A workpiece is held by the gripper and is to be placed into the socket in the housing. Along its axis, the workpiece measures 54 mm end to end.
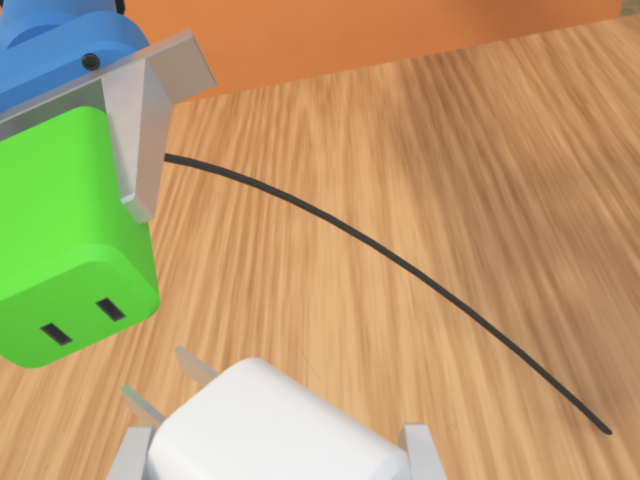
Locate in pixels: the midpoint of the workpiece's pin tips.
[153, 375]
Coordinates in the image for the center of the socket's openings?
[83, 322]
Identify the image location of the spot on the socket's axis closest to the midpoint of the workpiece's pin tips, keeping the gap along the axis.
[85, 386]
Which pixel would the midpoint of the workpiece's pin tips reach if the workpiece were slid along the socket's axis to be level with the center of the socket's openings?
[146, 314]
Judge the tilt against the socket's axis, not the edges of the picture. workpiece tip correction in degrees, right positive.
28
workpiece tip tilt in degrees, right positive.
-28
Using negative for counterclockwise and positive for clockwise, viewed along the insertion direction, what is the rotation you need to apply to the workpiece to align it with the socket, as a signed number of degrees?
-17°
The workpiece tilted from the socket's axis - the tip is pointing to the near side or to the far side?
Far side
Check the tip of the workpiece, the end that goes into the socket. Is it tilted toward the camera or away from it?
Away from it
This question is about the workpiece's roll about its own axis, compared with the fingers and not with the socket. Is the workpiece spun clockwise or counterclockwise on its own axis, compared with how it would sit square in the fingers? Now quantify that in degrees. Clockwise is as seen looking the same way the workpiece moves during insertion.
Counterclockwise, 9°
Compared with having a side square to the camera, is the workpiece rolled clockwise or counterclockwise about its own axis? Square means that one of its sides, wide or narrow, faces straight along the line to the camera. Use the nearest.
Clockwise
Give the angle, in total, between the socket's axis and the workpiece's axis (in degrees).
33°
